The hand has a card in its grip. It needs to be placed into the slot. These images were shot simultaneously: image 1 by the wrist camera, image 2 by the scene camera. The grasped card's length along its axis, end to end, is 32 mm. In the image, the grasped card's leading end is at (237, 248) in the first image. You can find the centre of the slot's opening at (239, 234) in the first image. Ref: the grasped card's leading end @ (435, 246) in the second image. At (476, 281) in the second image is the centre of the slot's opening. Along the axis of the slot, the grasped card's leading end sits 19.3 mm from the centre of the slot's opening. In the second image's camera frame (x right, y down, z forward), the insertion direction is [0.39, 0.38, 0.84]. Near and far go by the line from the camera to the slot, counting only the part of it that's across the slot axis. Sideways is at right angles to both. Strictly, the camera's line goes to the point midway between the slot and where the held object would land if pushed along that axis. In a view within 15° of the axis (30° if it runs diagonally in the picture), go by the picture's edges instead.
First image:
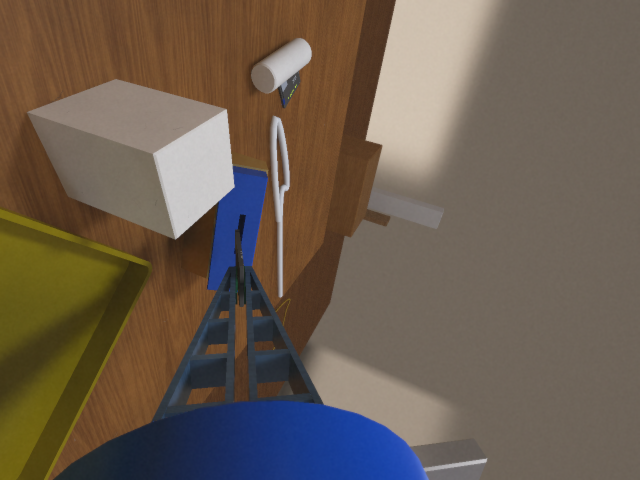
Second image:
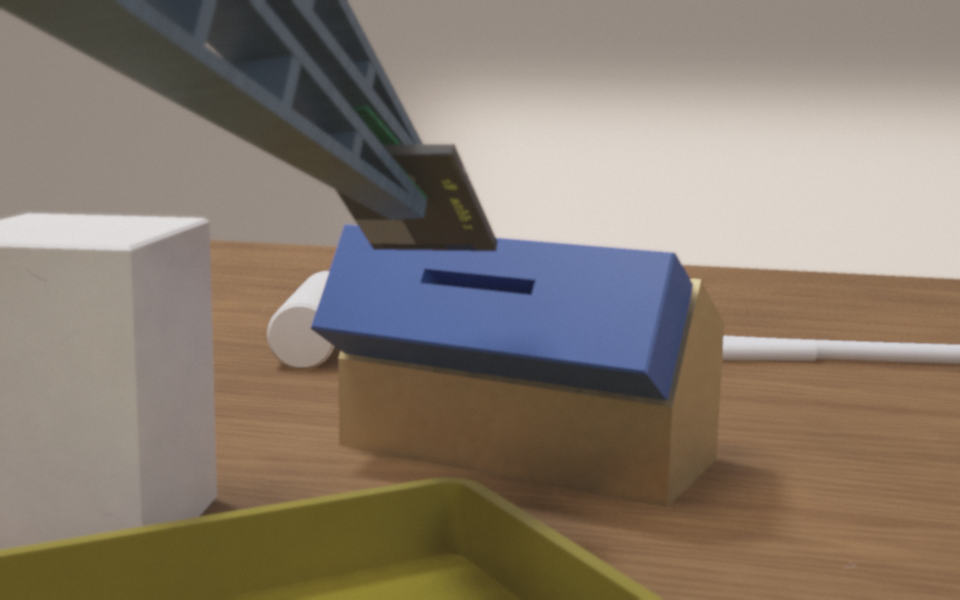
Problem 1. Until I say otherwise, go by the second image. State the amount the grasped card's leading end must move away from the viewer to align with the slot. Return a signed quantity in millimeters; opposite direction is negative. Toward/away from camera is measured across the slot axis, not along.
0.8
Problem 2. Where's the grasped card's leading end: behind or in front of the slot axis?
in front
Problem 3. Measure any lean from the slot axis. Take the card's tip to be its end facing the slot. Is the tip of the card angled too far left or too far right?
Too far left
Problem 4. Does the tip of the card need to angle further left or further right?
Further right
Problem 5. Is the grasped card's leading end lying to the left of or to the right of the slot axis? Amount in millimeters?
left, 1.1 mm
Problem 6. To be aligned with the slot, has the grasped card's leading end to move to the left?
no
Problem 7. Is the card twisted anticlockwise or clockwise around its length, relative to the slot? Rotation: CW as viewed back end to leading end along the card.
anticlockwise
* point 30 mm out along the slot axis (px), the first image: (239, 258)
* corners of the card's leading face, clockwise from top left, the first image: (235, 229), (239, 229), (239, 266), (235, 267)
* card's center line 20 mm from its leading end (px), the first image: (239, 271)
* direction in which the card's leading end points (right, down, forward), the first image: [-0.24, -0.53, 0.81]
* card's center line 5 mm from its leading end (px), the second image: (427, 232)
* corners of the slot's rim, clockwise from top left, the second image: (424, 268), (535, 279), (531, 295), (419, 283)
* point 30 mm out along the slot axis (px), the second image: (412, 213)
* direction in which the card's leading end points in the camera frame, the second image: [0.24, 0.44, 0.86]
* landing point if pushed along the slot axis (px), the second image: (474, 287)
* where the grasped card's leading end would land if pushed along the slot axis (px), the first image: (237, 234)
